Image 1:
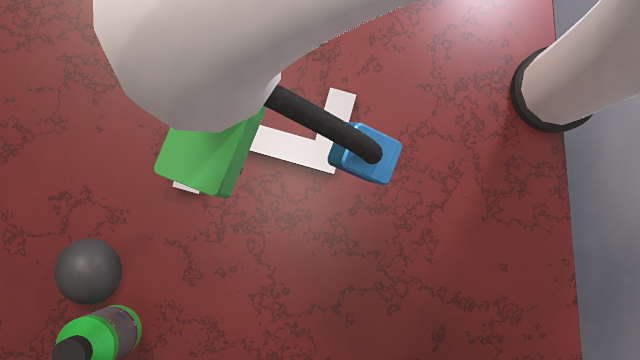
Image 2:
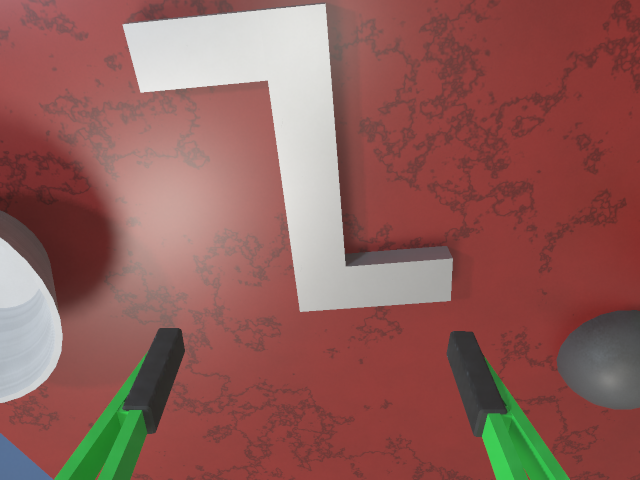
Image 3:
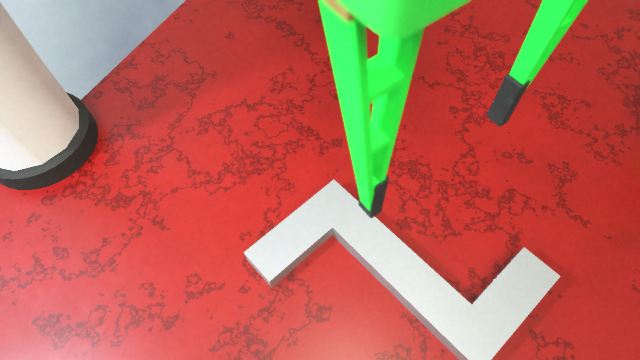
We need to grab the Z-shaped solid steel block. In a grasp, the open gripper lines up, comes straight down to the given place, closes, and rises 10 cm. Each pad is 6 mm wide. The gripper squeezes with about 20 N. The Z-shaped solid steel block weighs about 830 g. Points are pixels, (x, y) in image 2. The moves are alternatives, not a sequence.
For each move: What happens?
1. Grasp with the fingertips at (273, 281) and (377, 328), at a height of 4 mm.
It slips out as the fingers close.
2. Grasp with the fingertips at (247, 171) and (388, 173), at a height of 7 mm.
It's held firmly, and lifts cleanly.
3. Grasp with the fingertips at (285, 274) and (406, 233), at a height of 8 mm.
It swings in the fingers, since they grip too far from its center of mass.
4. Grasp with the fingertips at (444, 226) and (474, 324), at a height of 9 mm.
A finger catches its edge, and pushes it aside.
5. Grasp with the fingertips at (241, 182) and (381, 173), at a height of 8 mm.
It's held firmly, and lifts cleanly.
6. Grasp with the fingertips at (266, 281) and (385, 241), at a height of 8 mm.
It swings in the fingers, since they grip too far from its center of mass.
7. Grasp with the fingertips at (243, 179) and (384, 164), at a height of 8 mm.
It's held firmly, and lifts cleanly.
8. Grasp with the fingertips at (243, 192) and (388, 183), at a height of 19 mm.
The fingers miss it, and close on air.
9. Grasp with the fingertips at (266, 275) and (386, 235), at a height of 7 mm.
It swings in the fingers, since they grip too far from its center of mass.
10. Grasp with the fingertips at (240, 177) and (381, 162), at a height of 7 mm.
It's held firmly, and lifts cleanly.
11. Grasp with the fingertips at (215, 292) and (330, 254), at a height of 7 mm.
A finger hits the Z-shaped solid steel block on the way in.
